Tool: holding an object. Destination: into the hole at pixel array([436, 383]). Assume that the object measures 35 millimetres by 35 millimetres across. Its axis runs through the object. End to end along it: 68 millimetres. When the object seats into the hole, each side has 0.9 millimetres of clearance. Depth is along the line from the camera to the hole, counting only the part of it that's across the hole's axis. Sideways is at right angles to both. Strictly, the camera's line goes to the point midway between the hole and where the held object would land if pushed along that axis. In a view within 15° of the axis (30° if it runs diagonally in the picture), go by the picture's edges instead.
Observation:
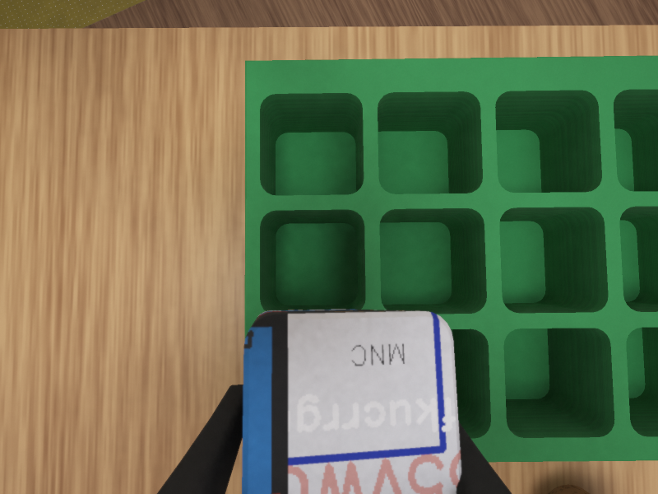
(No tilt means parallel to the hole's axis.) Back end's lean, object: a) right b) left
a

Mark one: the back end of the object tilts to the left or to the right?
right

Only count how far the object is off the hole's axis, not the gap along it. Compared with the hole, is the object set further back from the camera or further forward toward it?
Further forward

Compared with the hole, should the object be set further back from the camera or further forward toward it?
Further back

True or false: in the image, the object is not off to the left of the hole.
False

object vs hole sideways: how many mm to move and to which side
37 mm, right

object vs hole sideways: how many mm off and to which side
37 mm, left
